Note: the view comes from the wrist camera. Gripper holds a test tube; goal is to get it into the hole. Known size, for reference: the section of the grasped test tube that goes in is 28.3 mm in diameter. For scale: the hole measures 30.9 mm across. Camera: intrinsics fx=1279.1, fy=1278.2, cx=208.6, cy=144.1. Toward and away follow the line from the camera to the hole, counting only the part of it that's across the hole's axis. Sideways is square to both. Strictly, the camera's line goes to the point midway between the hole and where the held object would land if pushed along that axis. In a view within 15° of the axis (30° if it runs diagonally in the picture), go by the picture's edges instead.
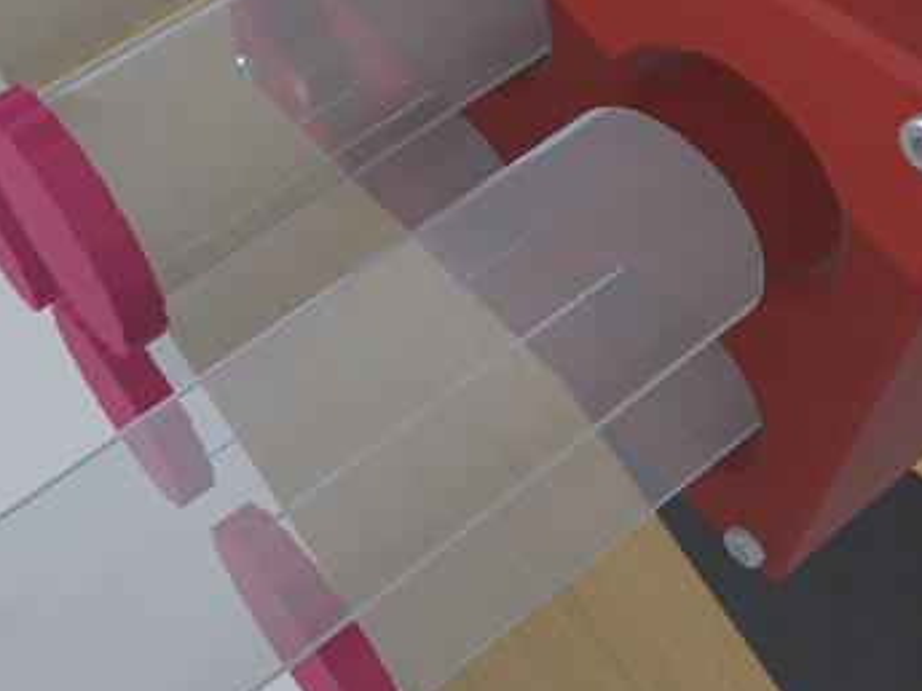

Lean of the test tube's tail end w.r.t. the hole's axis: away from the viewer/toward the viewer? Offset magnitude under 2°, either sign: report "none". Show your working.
If it were straight, the test tube would be seen about 59° from end-on
It's seen about 59° from end-on
Its tail end leans 59 - 59 = 0°
Answer: none

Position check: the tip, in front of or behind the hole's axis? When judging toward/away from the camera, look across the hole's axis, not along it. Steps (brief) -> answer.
Tip at [666, 209], hole at [712, 176]
Gap along the axis ≈ 6.7 mm
Pushed straight in, it lands at [708, 179]
Its miss has a component of 4.9 px away from the viewer
Scale that way ≈ 4.92 px/mm
Offset = 4.9 / 4.92 = 1.0 mm
Answer: behind

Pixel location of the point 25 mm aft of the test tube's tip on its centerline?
[502, 328]

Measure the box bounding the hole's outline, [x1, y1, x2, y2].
[611, 58, 828, 290]

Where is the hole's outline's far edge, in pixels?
[655, 216]

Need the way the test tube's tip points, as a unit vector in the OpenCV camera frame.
[0.82, -0.51, 0.28]
